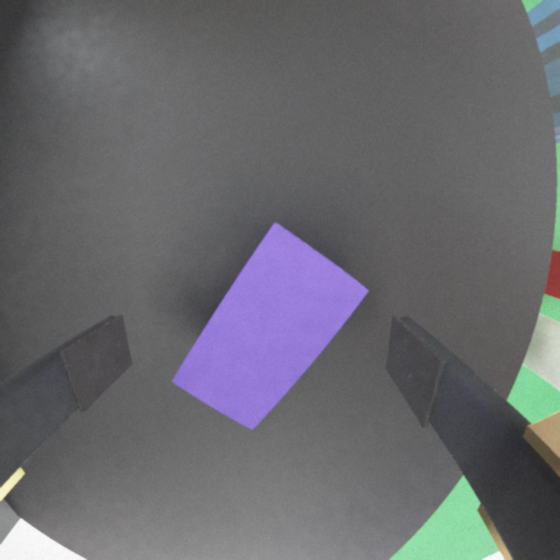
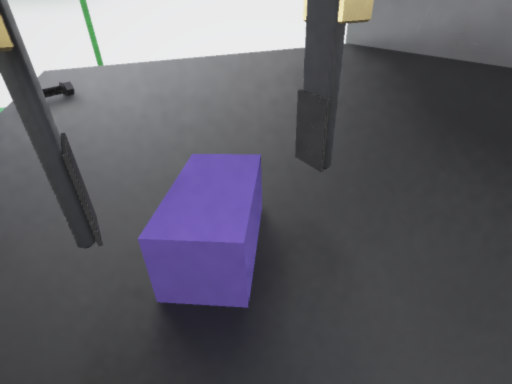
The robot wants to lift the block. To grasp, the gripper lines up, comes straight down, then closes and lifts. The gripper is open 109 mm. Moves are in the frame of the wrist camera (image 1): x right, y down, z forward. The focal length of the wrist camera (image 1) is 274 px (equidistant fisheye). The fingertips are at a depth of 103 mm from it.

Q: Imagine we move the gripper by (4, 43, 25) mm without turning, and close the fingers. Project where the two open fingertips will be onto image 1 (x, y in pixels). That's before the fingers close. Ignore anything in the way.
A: (166, 407) and (371, 410)

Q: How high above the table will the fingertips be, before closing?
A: 13 mm

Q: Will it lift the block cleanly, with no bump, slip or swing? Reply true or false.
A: false
